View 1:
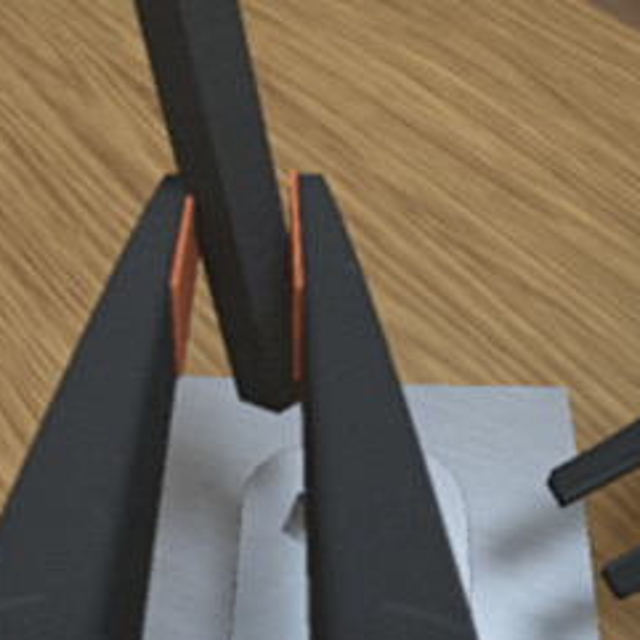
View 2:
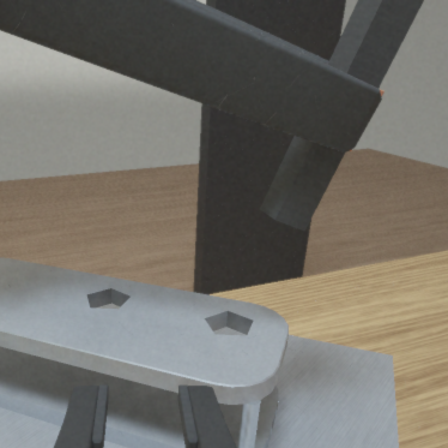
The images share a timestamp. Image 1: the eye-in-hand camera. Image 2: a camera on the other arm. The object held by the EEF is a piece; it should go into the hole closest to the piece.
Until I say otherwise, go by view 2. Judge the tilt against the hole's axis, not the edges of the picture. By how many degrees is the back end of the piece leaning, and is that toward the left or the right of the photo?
19°, toward the right.

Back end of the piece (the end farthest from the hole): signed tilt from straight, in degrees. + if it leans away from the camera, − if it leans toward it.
9°

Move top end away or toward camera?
toward

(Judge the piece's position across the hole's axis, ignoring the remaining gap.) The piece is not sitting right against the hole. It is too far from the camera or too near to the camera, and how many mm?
Too far from the camera, by 7.9 mm.

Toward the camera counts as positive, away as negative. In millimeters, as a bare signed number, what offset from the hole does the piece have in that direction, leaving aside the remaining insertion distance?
-7.9

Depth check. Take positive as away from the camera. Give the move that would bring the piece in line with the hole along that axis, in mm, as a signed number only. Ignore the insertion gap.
-7.9

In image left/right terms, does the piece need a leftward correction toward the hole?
Yes
